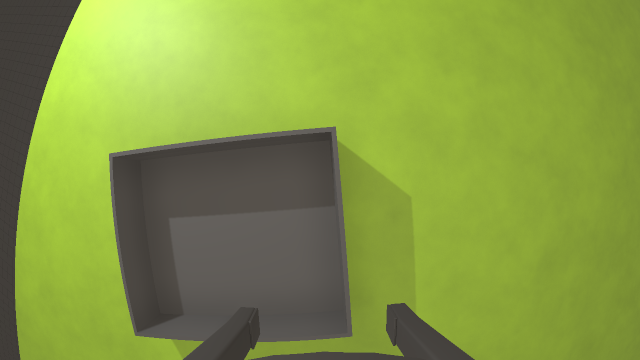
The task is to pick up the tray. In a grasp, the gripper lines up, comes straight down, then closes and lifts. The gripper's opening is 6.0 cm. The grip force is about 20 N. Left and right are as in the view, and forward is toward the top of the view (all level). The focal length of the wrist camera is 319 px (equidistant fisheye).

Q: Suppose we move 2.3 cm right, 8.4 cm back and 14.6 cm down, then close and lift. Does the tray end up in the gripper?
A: No
